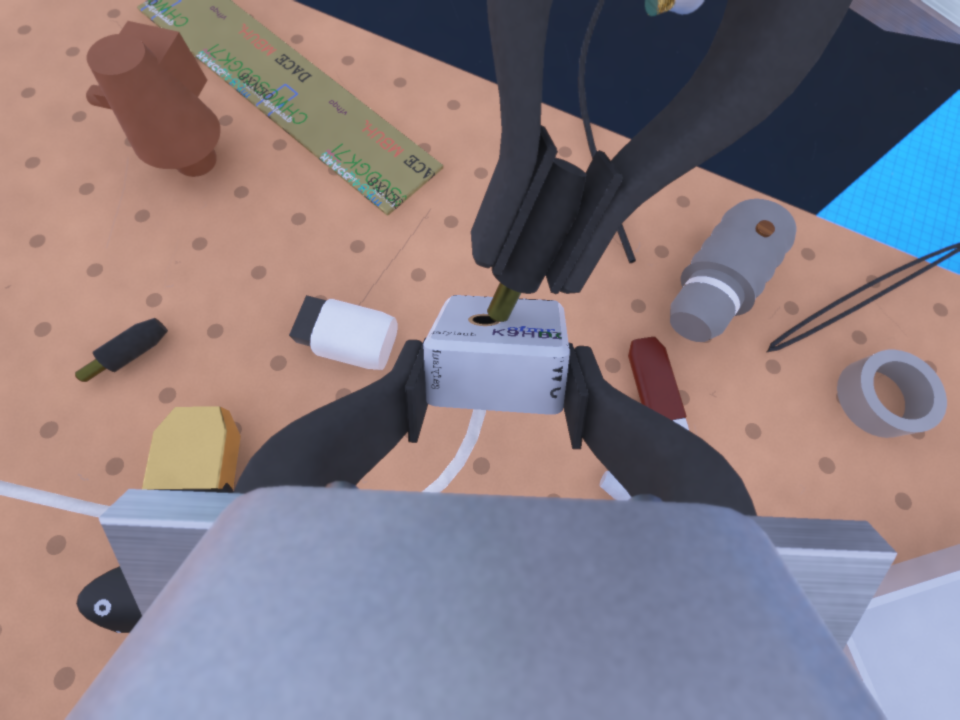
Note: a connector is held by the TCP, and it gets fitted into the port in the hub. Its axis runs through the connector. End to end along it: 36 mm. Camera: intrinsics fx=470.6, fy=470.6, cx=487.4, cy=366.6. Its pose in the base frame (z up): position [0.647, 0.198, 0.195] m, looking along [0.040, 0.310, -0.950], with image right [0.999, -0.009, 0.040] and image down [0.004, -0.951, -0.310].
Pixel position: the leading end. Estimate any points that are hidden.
(496, 316)
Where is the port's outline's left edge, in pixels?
(472, 319)
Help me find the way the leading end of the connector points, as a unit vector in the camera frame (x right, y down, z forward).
[-0.37, 0.71, 0.60]
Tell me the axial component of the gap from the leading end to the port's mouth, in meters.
0.0013 m
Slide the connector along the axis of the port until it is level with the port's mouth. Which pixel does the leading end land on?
(496, 321)
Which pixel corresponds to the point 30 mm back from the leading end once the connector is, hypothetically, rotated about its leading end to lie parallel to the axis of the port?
(500, 180)
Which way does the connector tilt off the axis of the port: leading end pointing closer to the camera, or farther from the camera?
farther
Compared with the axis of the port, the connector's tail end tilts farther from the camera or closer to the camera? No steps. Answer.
closer
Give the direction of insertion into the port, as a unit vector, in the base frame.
[0.00, -0.70, -0.72]
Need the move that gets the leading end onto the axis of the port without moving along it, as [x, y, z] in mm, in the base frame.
[-2.7, 0.9, -0.9]
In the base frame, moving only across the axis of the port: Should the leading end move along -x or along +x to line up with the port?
-x
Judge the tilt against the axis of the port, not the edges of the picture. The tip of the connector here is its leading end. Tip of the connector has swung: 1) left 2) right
1
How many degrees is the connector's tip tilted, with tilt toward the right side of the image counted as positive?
-20.4°
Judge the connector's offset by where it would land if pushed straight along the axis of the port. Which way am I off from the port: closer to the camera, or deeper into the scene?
Closer to the camera.
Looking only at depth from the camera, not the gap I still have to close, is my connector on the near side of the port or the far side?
It's on the near side.
